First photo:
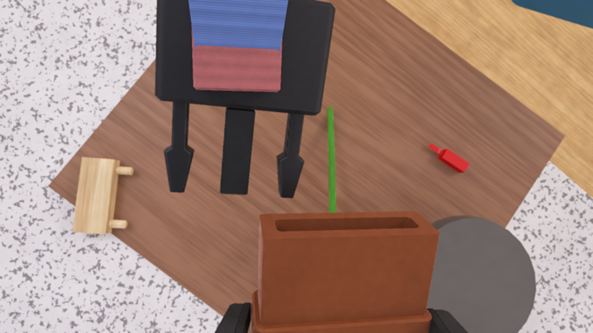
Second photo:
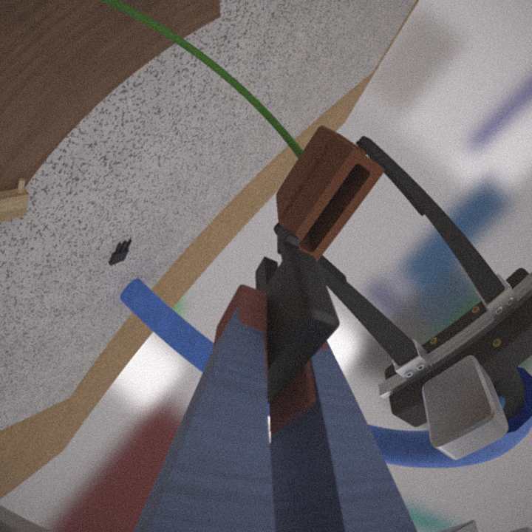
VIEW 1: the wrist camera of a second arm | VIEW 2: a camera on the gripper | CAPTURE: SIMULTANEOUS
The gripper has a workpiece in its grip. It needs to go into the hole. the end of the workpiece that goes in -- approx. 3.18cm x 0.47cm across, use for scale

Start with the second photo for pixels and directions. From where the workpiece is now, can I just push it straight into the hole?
Not yet. Tilt the workpiece's tail end 3 degrees to the left and 3 degrees further from the camera, pivoting on its leading end. Move the workpiece 24.7 mm to the right and 12.1 mm nearer to the camera. Then slide it straight in.

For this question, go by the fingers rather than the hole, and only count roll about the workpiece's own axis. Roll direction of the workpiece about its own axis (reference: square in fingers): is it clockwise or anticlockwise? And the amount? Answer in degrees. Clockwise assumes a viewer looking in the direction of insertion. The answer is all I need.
Clockwise, 1 degree

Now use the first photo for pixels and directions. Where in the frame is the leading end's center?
(233, 191)

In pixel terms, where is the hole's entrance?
(347, 223)

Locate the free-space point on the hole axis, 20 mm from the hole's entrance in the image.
(355, 138)

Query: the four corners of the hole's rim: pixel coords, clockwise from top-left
(274, 219), (409, 216), (421, 227), (277, 231)

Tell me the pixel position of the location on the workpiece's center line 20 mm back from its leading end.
(240, 108)

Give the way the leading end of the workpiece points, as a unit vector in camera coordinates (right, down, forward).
[-0.12, 0.95, 0.28]

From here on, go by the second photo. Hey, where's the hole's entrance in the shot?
(333, 210)

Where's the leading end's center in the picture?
(266, 265)

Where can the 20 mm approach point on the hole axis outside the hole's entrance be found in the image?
(350, 241)

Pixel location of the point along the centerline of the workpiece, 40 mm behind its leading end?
(274, 363)

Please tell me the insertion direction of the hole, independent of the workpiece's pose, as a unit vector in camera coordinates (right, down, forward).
[-0.02, -0.56, 0.83]

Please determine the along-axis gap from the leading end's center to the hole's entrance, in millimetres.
4.4 mm

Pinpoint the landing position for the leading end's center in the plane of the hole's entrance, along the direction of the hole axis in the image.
(266, 258)

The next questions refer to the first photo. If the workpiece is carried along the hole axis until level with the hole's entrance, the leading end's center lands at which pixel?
(233, 208)
